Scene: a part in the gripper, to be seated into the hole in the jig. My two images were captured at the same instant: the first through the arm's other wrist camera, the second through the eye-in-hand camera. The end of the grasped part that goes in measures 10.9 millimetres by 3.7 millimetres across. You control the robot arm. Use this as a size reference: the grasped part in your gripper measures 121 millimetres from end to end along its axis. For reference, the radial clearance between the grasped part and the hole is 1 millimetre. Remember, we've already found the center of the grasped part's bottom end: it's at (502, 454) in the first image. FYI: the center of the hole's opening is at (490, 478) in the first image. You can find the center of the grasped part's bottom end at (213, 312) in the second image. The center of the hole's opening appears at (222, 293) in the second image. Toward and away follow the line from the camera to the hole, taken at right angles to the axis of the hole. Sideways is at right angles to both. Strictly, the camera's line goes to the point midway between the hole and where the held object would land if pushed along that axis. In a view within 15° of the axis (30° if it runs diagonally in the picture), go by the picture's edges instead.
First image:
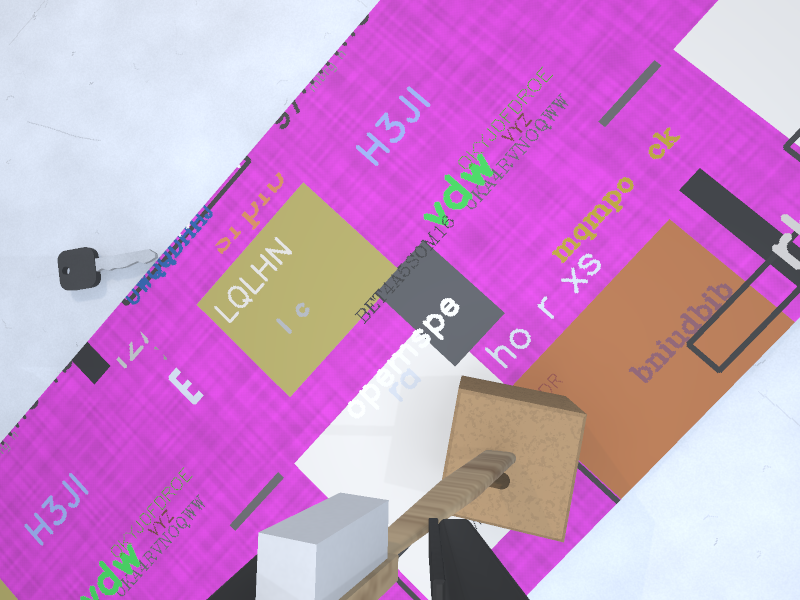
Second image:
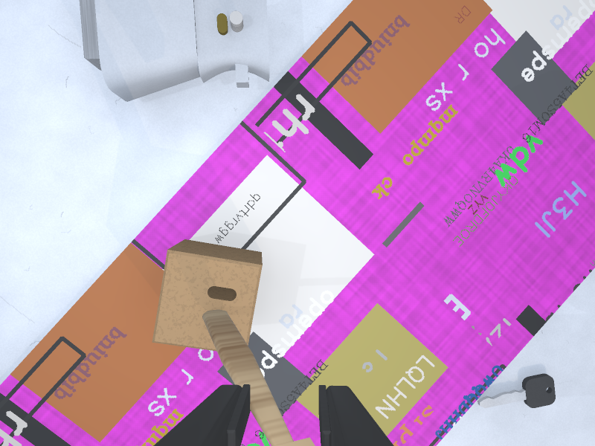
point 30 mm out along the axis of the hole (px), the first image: (493, 510)
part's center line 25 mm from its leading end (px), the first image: (481, 470)
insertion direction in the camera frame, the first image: [0.14, 0.03, 0.99]
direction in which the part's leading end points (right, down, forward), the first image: [0.41, 0.08, 0.91]
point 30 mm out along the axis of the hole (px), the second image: (214, 313)
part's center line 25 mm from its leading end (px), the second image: (224, 333)
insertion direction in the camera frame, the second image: [-0.10, -0.07, 0.99]
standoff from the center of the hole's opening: 1.0 mm
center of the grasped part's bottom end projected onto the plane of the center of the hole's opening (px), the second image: (213, 311)
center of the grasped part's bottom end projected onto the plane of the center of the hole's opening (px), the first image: (501, 453)
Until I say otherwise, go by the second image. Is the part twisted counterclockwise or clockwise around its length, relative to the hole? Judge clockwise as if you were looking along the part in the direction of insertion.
counterclockwise
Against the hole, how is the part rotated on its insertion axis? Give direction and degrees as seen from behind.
Anticlockwise 10°
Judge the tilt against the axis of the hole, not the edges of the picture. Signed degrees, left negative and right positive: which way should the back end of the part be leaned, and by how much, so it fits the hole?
-16°
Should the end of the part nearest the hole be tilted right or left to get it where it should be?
right
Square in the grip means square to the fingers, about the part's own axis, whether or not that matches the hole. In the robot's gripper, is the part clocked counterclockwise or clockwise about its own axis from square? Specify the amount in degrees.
clockwise, 1°
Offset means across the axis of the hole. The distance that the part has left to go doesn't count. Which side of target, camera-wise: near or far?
Far.
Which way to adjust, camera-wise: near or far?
Near.
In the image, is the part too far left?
Yes
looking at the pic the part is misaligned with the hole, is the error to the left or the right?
to the left
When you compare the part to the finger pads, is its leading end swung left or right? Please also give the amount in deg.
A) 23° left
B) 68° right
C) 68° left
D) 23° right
A
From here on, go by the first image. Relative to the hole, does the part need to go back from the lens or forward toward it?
Back from the lens, 7.6 mm.
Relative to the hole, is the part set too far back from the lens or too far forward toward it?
Too far forward toward the lens, 7.6 mm.
